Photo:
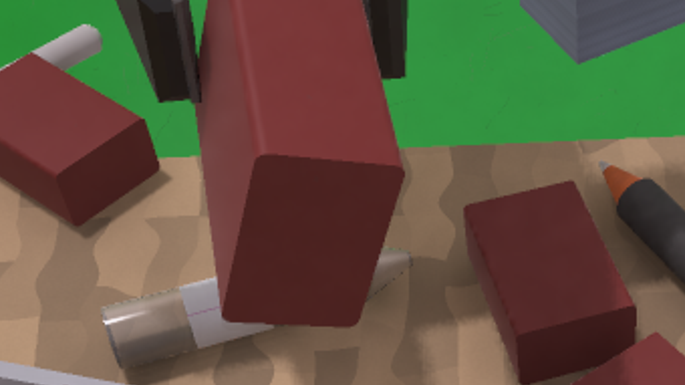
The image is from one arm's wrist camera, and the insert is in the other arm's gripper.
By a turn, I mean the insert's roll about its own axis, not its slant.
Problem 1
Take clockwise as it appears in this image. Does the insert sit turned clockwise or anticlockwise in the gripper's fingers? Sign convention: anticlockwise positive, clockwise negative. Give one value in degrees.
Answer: -16
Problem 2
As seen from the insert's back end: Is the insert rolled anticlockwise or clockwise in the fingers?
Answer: Anticlockwise
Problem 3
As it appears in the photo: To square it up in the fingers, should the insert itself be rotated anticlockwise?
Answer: Yes
